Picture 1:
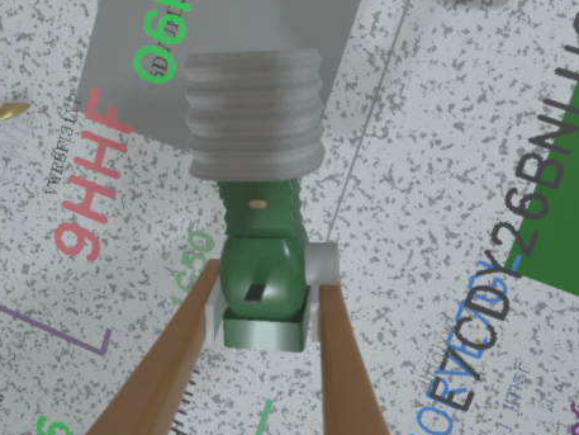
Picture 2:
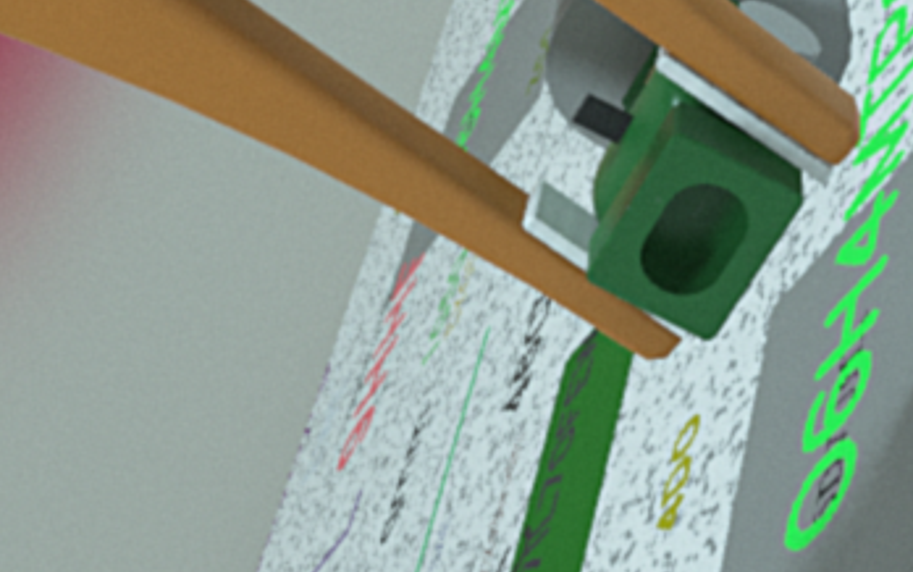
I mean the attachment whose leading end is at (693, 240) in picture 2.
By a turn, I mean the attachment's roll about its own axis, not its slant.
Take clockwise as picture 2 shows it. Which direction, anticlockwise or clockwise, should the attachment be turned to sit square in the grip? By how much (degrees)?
8° clockwise

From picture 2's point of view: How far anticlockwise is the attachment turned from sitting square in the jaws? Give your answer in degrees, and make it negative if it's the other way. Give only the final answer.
+8

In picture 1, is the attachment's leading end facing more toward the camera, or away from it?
Away

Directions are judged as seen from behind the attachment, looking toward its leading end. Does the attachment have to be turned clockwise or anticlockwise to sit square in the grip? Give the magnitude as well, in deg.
8° anticlockwise

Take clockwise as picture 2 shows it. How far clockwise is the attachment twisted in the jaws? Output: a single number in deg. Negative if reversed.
-8
